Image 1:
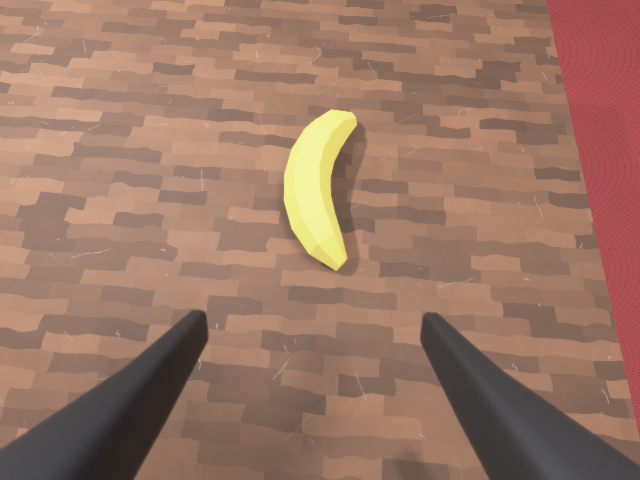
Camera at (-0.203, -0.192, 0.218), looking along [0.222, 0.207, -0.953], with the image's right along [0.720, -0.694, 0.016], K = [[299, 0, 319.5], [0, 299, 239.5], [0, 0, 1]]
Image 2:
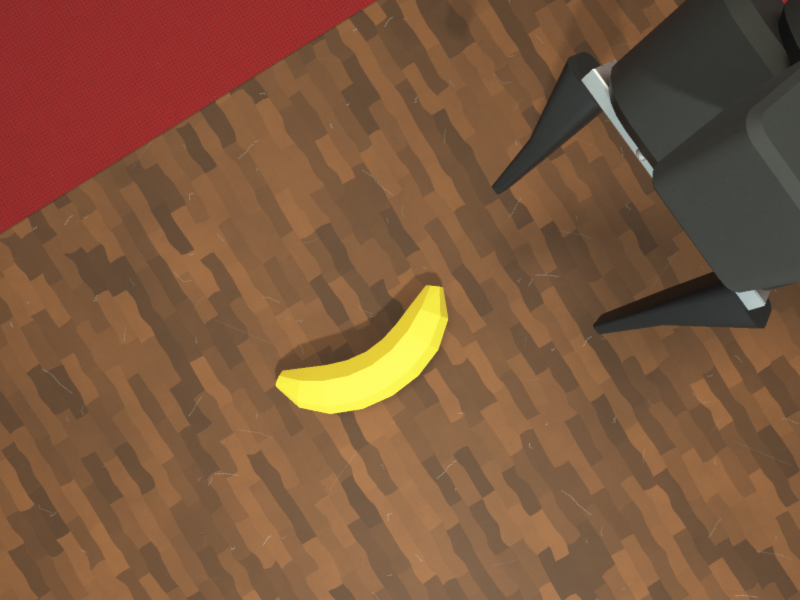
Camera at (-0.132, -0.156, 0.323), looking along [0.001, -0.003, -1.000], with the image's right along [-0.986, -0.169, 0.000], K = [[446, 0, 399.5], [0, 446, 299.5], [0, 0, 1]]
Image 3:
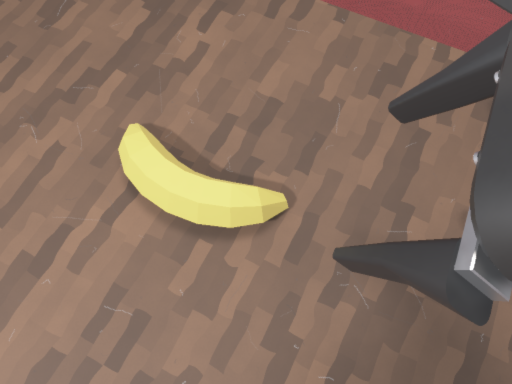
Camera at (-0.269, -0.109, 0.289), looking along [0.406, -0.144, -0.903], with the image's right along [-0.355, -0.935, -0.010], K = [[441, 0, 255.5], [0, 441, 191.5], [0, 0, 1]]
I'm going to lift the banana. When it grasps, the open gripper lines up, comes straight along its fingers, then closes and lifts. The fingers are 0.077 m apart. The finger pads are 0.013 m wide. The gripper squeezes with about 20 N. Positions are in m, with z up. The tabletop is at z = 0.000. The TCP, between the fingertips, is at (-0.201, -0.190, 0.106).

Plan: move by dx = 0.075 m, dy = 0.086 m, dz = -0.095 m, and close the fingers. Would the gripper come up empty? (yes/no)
no
